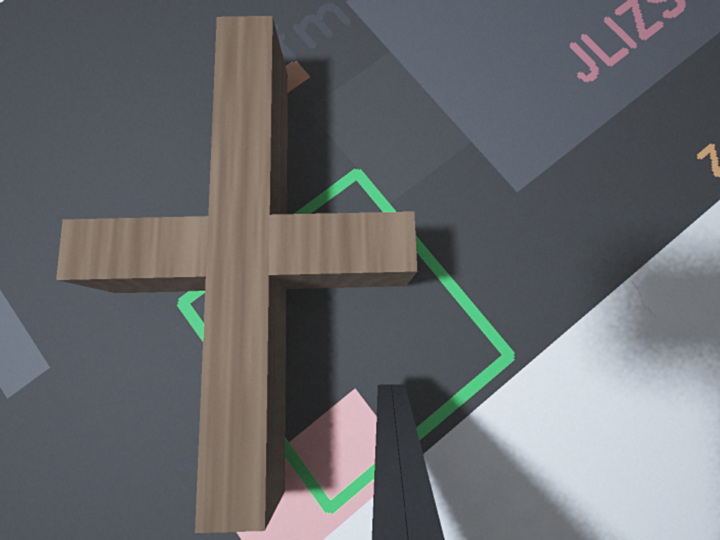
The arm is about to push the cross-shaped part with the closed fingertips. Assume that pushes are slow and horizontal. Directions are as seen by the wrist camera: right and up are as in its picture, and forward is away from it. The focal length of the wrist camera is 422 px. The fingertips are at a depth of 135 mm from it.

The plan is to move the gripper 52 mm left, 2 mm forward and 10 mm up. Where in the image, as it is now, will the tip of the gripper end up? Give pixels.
[227, 359]

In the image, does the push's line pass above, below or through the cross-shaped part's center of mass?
Below it

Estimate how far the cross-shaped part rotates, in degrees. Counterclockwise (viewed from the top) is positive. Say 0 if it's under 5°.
-16
